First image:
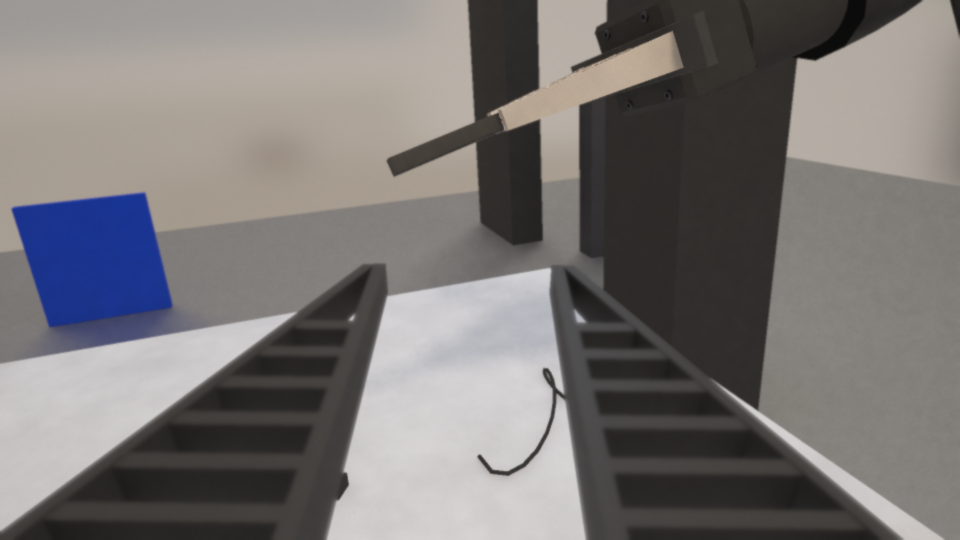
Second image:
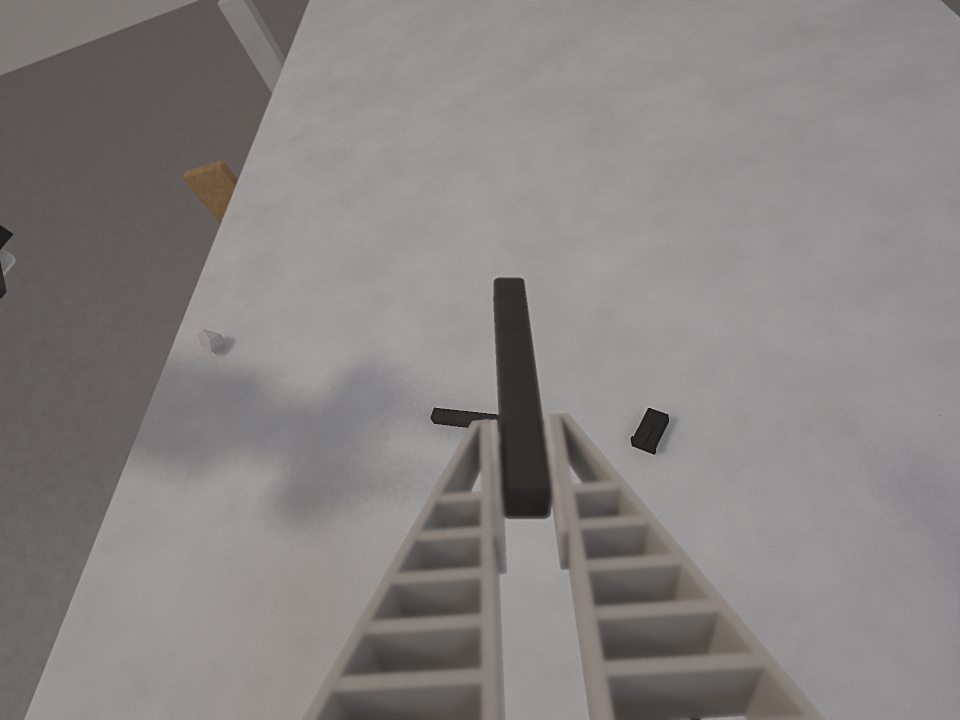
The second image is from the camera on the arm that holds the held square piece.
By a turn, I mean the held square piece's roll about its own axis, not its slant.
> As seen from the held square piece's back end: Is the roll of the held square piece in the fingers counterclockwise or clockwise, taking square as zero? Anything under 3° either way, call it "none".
clockwise
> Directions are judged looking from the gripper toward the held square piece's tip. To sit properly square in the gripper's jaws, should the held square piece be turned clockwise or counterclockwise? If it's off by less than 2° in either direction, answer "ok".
counterclockwise
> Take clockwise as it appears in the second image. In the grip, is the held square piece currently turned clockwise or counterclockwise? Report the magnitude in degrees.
clockwise, 6°
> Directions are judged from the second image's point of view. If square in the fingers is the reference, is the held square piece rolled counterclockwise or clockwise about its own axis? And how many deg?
clockwise, 6°
